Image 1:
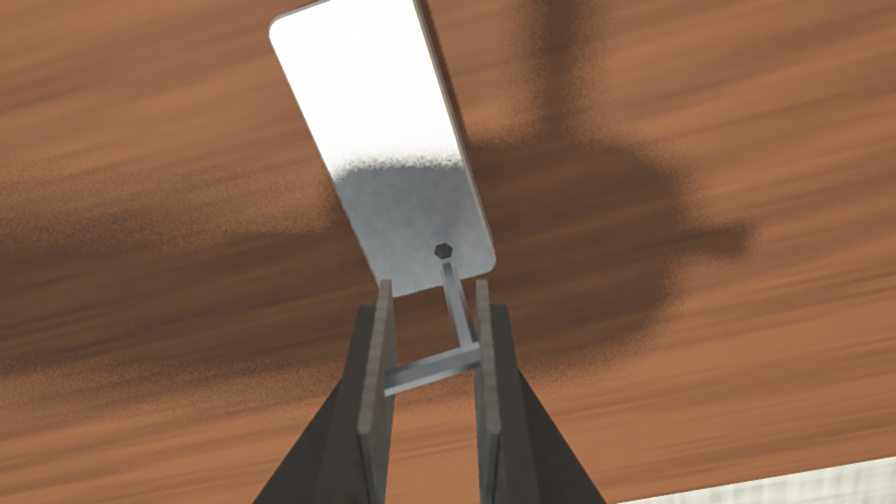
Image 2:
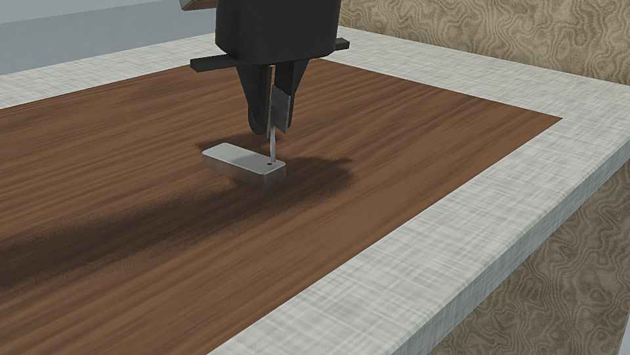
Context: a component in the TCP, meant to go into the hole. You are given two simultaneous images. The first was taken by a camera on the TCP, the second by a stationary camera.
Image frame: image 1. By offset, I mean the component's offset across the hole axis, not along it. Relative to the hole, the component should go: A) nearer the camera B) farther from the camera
A
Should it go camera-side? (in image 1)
Yes.
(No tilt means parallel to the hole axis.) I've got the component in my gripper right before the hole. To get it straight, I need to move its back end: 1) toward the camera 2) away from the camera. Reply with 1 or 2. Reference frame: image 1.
2
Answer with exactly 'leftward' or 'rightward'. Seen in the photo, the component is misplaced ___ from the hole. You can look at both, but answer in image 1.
rightward
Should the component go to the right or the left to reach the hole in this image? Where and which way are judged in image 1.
The left
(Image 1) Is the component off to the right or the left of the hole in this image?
The right
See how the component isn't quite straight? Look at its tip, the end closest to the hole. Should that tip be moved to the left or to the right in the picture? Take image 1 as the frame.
Right
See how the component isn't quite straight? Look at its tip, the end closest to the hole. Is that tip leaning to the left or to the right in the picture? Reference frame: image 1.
Left
